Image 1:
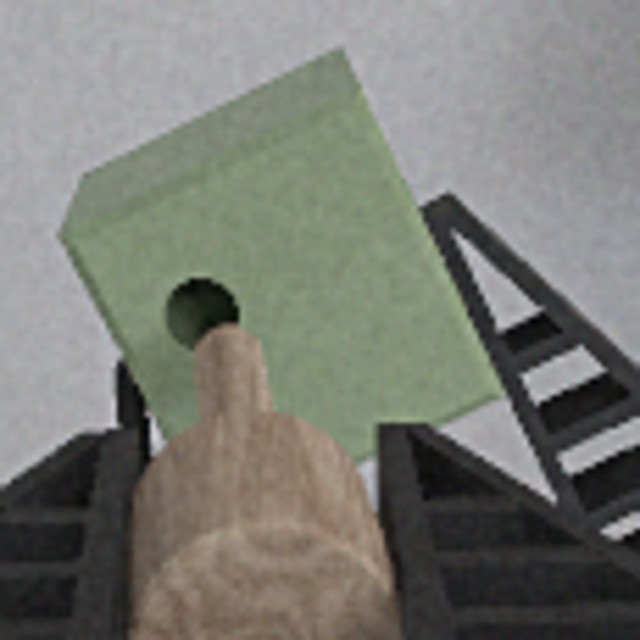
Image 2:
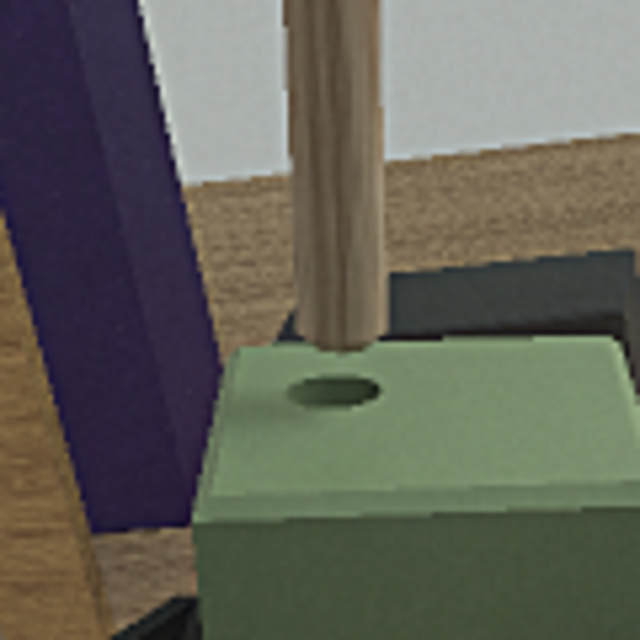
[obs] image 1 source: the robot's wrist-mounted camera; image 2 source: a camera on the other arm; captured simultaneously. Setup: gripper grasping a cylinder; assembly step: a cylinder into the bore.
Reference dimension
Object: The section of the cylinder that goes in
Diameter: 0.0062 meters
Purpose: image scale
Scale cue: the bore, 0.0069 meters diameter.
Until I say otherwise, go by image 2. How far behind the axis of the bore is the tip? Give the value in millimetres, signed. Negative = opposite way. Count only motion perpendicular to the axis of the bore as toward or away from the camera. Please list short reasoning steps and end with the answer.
Image 2: tip at (342, 343), bore at (332, 391)
Image 1: tip at (228, 356), bore at (201, 315)
Let g be the gap along the axis, d the offset away from image 2's camera, and s the offset to the right in image 2
s ≈ 0.9 mm
In image 2 it looks 3.3 mm out along the axis: 0.94 g + 0.34 d = 3.3
In image 1 it looks 3.5 mm out along the axis: 0.22 g - 0.81 d - 0.54 s = 3.5
Solving: g = 4.8 mm, d = -3.6 mm
=> -3.6
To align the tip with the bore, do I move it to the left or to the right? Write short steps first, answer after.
Tip at (342, 343), bore at (332, 391)
Gap along the axis ≈ 4.8 mm
Pushed straight in, it lands at (346, 408)
Its miss has a component of 12.1 px to the right
Scale that way ≈ 14.07 px/mm
Offset = 12.1 / 14.07 = 0.9 mm
=> Left
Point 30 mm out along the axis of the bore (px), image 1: (195, 400)
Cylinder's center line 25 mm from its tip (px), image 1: (239, 433)
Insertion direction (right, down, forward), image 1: [-0.06, -0.35, 0.93]
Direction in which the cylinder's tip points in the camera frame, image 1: [-0.10, -0.35, 0.93]
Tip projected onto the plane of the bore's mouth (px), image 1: (228, 343)
